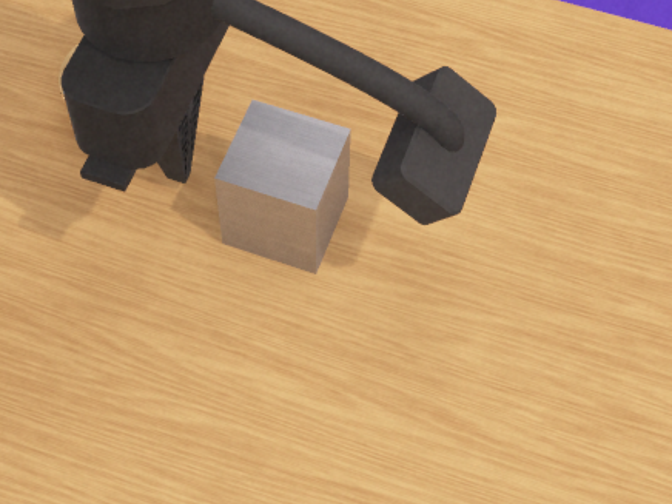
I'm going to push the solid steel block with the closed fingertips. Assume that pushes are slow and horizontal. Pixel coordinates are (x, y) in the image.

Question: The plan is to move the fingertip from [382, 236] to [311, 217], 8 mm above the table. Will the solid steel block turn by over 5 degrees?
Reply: No.
